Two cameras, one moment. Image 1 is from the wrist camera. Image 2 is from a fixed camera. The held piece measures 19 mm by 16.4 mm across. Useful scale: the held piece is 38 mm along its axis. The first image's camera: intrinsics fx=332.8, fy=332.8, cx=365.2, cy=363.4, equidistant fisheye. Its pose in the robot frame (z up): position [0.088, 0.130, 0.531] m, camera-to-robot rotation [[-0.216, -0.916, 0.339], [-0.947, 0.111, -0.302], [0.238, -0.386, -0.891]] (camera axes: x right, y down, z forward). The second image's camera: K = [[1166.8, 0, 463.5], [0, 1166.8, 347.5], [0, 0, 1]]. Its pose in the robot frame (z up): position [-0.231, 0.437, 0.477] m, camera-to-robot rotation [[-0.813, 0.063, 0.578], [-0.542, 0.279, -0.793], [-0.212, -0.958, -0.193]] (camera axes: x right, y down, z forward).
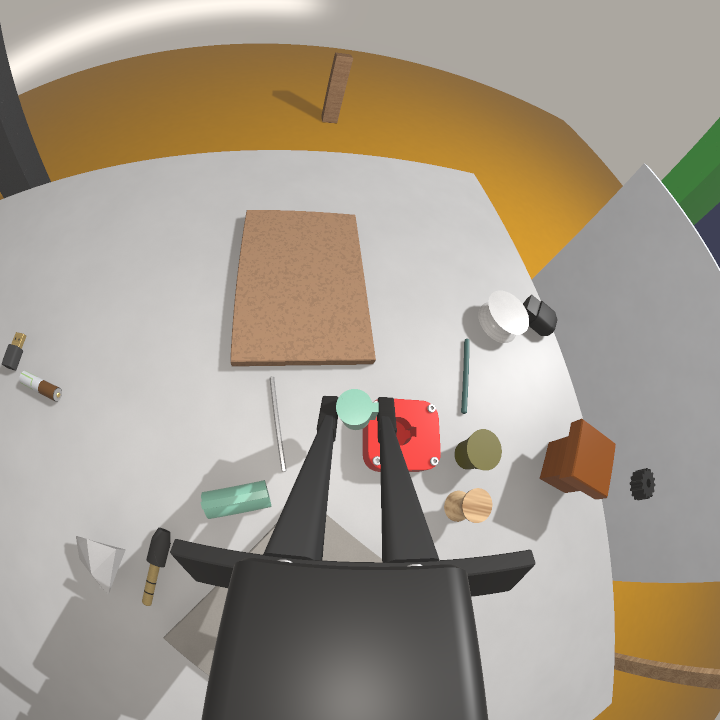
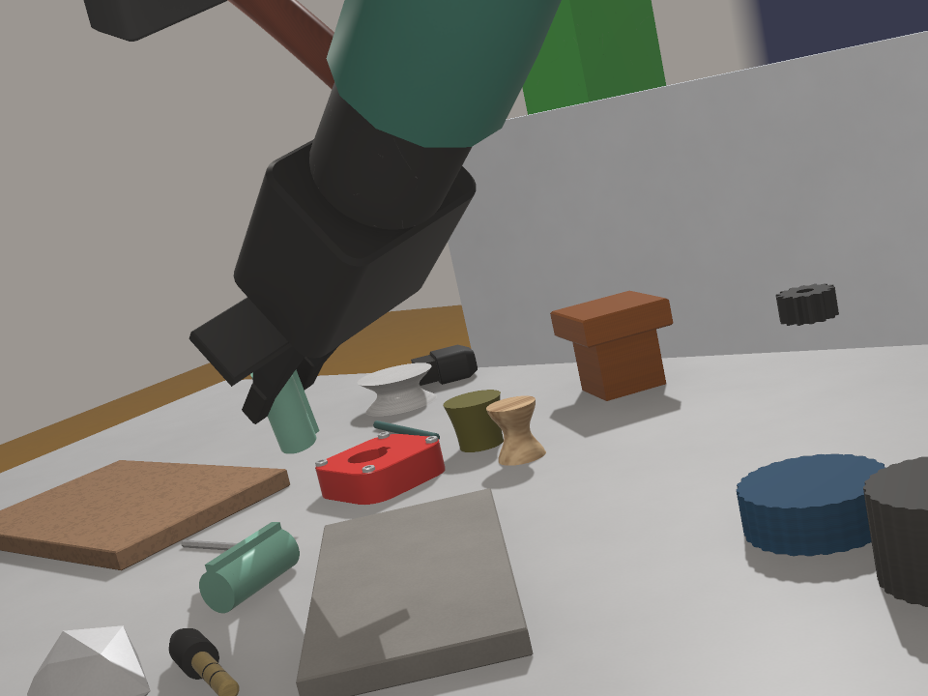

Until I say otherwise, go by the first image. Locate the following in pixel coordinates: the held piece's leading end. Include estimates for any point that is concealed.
(355, 415)
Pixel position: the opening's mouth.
(398, 431)
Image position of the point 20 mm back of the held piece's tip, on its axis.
(355, 411)
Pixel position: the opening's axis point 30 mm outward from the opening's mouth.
(416, 419)
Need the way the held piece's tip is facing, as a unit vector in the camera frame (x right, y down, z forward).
[-0.01, 0.26, 0.97]
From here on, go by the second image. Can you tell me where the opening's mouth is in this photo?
(367, 455)
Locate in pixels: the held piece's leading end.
(298, 443)
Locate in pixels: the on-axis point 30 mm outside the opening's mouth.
(352, 393)
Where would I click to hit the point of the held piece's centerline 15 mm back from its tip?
(287, 414)
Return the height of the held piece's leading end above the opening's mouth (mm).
17 mm
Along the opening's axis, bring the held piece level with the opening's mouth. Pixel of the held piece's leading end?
(307, 479)
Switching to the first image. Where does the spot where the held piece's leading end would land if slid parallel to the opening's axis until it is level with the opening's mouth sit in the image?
(350, 422)
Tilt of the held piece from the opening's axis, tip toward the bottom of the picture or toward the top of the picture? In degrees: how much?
up, 8.6°
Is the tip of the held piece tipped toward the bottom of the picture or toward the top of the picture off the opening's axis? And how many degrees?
up, 8.6°
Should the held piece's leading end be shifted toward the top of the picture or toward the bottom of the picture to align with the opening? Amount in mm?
down, 4 mm
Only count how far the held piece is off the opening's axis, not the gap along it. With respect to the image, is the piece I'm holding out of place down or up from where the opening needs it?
up
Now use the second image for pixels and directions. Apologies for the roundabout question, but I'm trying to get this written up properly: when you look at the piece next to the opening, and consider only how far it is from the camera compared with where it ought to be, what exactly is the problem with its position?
It's too close to the camera
